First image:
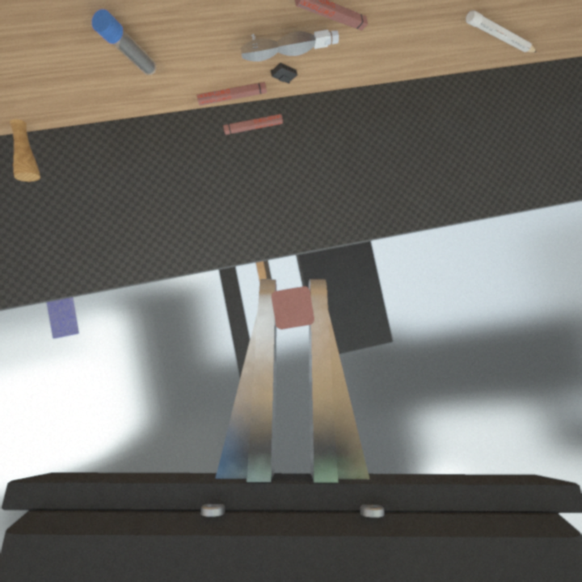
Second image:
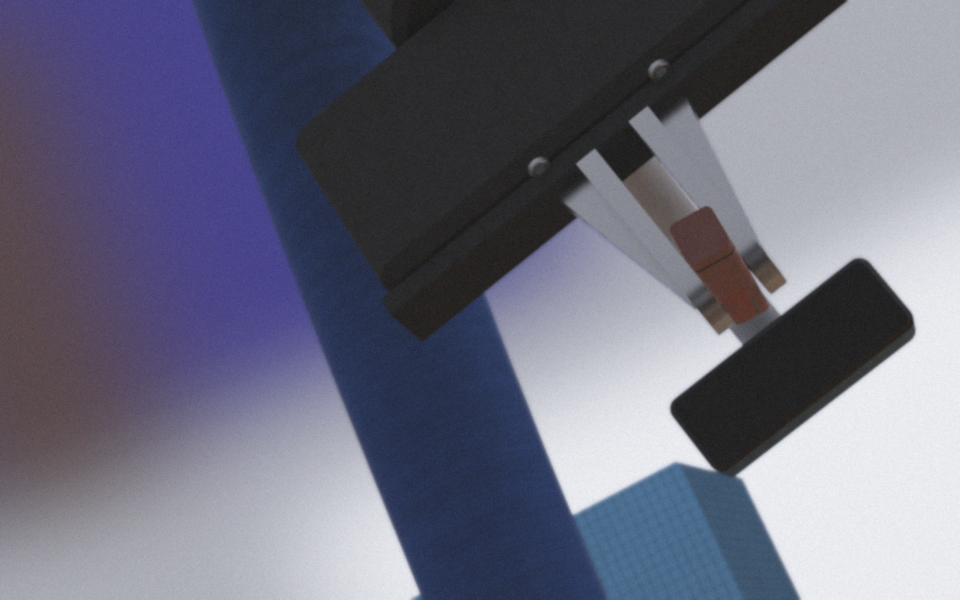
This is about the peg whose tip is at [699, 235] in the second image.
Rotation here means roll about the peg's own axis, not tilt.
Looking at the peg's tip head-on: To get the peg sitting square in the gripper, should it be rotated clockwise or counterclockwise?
Counterclockwise

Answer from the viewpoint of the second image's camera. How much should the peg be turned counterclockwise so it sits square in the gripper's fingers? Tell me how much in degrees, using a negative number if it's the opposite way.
+10

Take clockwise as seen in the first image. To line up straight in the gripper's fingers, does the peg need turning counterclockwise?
No
